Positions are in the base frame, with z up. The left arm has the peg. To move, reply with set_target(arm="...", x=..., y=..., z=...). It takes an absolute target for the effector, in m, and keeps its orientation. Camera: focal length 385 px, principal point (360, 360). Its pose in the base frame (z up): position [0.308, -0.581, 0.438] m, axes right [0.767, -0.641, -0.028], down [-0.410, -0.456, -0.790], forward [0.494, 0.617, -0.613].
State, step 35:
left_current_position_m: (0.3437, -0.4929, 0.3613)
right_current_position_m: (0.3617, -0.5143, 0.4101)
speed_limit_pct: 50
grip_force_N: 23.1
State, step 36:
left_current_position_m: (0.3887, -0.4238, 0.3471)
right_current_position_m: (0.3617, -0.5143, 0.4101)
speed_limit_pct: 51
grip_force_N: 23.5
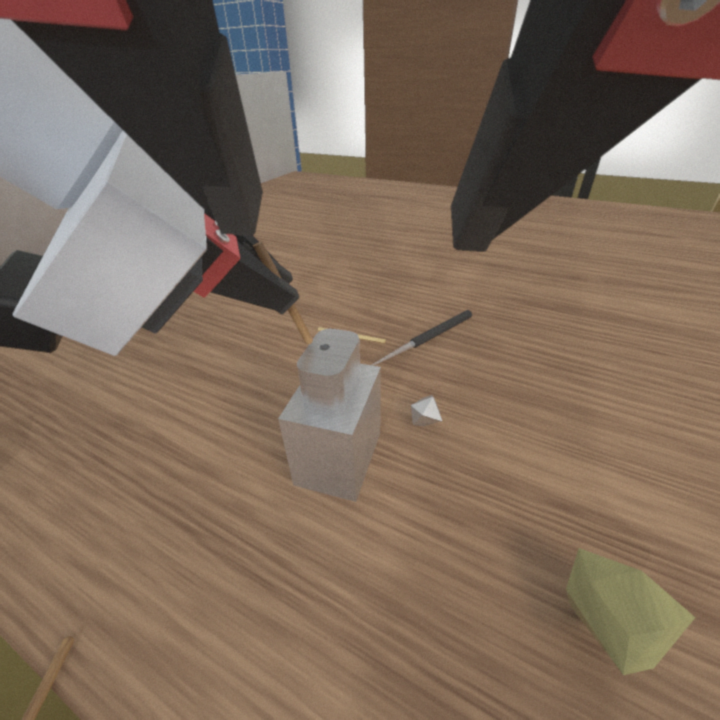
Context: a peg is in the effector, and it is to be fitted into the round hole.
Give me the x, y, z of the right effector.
(0.3617, -0.5143, 0.4101)
